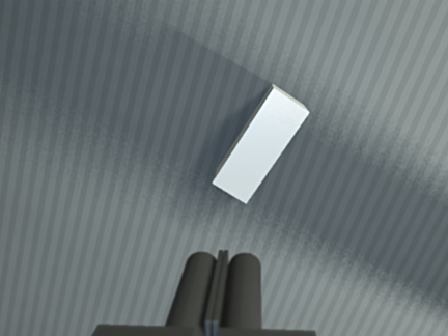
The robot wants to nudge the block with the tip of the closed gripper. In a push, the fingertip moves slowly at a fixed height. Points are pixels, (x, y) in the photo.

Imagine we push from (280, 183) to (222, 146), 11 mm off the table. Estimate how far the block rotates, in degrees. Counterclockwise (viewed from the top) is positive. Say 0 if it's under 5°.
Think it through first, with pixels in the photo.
In the photo, it goes mostly left.
The center of mass is at (259, 142).
The push's line passes below the center of mass.
Pushing left, below the center of mass, turns it clockwise.
Answer: -55
